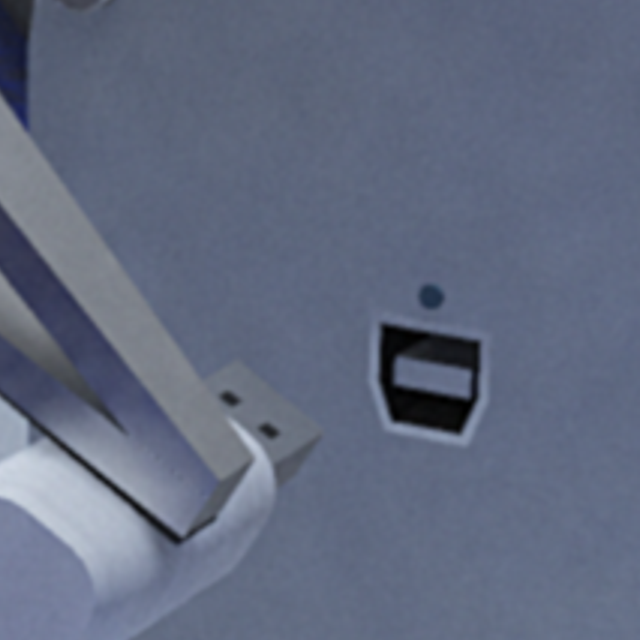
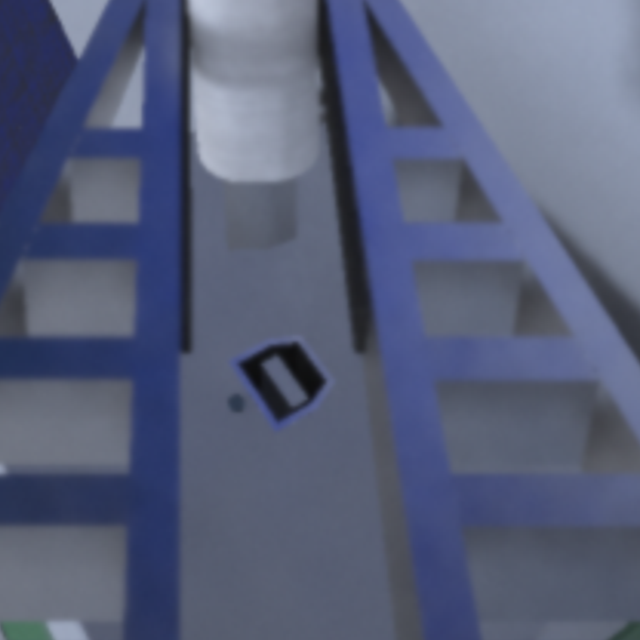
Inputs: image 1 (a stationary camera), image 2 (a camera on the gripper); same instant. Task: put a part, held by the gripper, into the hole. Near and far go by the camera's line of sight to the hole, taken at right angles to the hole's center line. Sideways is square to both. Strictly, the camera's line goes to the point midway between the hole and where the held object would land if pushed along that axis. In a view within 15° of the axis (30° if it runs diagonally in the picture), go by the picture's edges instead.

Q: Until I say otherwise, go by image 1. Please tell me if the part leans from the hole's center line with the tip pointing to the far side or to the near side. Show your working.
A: Tip at x=256, y=433
30 mm back along its center line: x=63, y=552
If it were straight, that would be at x=40, y=563
The difference has a component of 25.2 px to the near side
At about 12.66 px/mm, that's 25.2 / 12.66 = 2.0 mm
Its back end leans asin(2.0 / 30) = 4° that way, so its tip points to the far side
Answer: far side

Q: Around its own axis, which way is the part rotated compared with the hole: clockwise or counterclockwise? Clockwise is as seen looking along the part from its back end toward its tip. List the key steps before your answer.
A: Across its tip, its midline runs from x=213, y=397 to x=300, y=468
Matched to the hole, that would run from x=205, y=423 to x=308, y=442
So it's rolled about 31° clockwise
Answer: clockwise

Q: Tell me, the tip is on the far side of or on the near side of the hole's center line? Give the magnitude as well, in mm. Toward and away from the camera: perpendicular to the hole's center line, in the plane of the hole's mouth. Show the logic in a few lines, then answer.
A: Image 1: tip at x=256, y=433, hole at x=428, y=380
Image 2: tip at x=260, y=219, hole at x=285, y=376
Let g be the gap along the axis, d the offset away from image 1's camera, and s the offset downward in image 1
s ≈ -3.3 mm
In image 1 it looks 12.2 mm out along the axis: 0.5 g + 0.86 d + 0.01 s = 12.2
In image 2 it looks 14.5 mm out along the axis: 0.57 g - 0.2 d + 0.8 s = 14.5
Solving: g = 29.1 mm, d = -2.7 mm
Answer: near side, 2.7 mm
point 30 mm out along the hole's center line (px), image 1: x=247, y=494
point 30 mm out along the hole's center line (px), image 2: x=296, y=199
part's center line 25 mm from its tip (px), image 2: x=253, y=37
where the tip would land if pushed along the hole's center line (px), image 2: x=252, y=392
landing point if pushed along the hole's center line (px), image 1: x=434, y=325

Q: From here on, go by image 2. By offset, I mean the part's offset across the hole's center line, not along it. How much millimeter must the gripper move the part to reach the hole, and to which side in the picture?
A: 3.7 mm to the right

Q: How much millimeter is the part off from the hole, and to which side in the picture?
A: 3.7 mm to the left
